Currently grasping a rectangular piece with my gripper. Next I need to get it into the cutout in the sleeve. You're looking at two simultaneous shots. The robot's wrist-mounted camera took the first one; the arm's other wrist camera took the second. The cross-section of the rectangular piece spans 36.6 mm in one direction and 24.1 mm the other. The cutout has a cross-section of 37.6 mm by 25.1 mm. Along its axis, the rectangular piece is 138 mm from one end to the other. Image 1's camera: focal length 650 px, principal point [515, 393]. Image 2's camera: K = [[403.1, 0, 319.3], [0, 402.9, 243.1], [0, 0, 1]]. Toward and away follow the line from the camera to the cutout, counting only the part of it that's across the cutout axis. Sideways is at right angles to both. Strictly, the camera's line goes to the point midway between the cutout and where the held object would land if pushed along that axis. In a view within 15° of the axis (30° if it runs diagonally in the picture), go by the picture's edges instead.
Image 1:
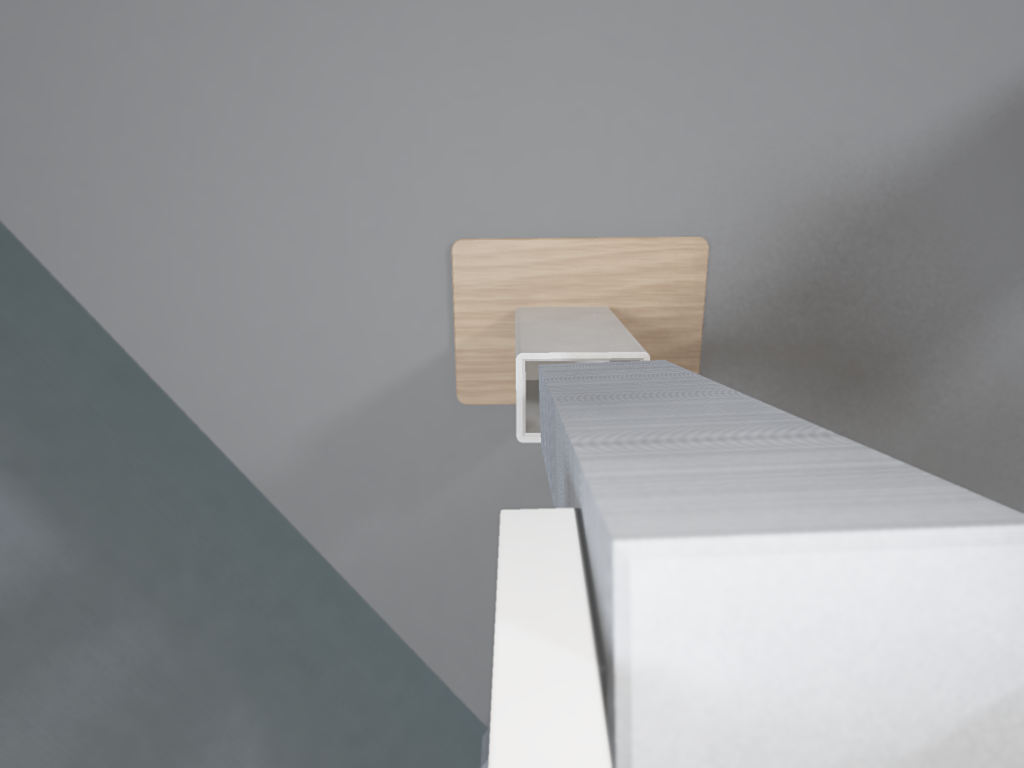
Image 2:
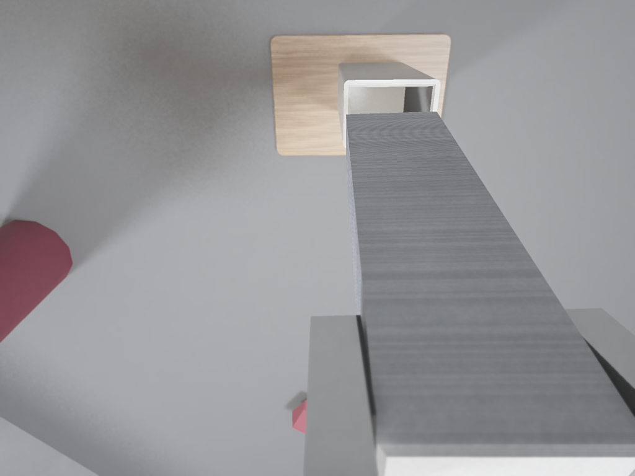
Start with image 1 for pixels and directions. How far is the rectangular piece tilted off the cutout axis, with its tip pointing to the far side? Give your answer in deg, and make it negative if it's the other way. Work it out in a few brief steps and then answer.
Tip at [601, 402]
50 mm back along its center line: [634, 440]
If it were straight, that would be at [630, 470]
The difference has a component of 26.1 px to the near side
At about 4.2 px/mm, that's 26.1 / 4.2 = 6.2 mm
Its back end leans asin(6.2 / 50) = 7° that way, so its tip points to the far side
Answer: 7
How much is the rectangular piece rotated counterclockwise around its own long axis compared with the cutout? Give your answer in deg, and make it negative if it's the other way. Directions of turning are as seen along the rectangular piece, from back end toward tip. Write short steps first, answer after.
Across its tip, its midline runs from [543, 404] to [659, 400]
Matched to the cutout, that would run from [543, 403] to [659, 401]
So it's rolled about 2° counterclockwise
Answer: 2
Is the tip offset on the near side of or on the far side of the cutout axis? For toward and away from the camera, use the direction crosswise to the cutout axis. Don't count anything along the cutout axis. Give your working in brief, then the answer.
Image 1: tip at [601, 402], cutout at [582, 398]
Image 2: tip at [388, 140], cutout at [389, 115]
Let g be the gap along the axis, d the offset away from image 1's camera, and s the offset to the right in image 1
s ≈ 5.2 mm
In image 1 it looks 3.0 mm out along the axis: 0.31 g + 0.95 d - 0.04 s = 3.0
In image 2 it looks 8.0 mm out along the axis: 0.24 g - 0.93 d - 0.29 s = 8.0
Solving: g = 23.3 mm, d = -4.2 mm
Answer: Near side
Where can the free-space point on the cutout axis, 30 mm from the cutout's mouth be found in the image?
[592, 429]
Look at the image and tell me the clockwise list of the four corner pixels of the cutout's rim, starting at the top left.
[525, 361], [640, 360], [637, 433], [525, 434]
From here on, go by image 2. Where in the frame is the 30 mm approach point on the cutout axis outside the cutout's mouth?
[400, 129]
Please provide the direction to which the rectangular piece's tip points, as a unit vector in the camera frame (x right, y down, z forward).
[0.02, -0.59, 0.80]
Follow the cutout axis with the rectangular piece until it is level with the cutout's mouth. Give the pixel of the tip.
[382, 127]
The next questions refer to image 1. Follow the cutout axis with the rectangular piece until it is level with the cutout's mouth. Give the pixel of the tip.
[592, 381]
